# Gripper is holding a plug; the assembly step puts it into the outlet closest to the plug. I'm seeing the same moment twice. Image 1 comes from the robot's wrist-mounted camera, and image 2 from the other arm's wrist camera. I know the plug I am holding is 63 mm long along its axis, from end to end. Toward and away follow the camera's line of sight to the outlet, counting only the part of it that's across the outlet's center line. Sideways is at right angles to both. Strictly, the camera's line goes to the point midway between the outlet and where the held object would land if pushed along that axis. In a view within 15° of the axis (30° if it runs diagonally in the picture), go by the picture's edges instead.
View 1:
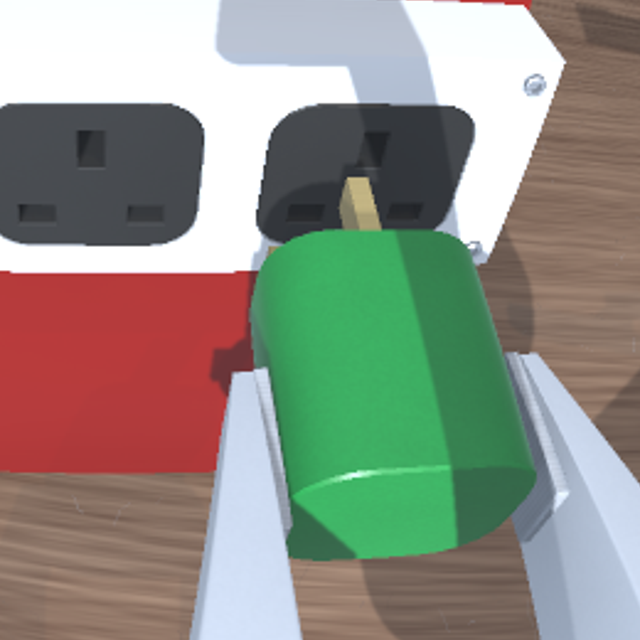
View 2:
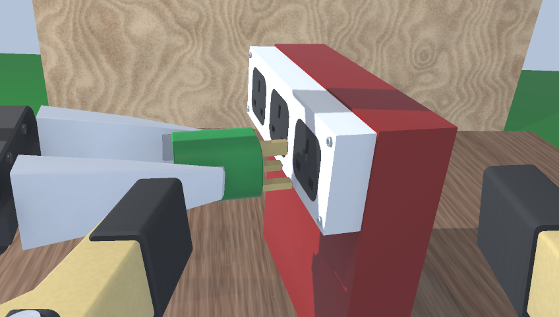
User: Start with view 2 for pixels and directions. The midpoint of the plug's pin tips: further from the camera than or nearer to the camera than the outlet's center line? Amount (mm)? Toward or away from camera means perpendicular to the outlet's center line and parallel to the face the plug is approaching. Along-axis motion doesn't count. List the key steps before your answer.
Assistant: View 2: leading end at [286, 158], outlet at [305, 159]
View 1: leading end at [344, 218], outlet at [365, 179]
Let g be the gap along the axis, d the offset away from view 2's camera, and s the offset downward in view 2
s ≈ -0.9 mm
In view 2 it looks 10.5 mm out along the axis: 0.94 g + 0.33 d = 10.5
In view 1 it looks -6.3 mm across the axis (right is positive): -1.0 d + 0.02 s = -6.3
Solving: g = 9.0 mm, d = 6.3 mm
So: further, 6.3 mm
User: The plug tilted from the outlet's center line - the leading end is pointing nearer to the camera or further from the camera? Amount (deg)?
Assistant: nearer, 3°
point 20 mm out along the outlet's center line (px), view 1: [389, 251]
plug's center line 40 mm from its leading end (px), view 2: [216, 164]
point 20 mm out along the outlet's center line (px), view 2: [271, 161]
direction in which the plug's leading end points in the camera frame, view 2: [0.97, -0.08, 0.23]
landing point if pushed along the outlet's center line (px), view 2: [301, 157]
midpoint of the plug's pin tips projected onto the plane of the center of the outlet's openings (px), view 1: [335, 187]
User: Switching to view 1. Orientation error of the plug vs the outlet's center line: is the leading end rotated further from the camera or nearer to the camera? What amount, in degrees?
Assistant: nearer, 1°
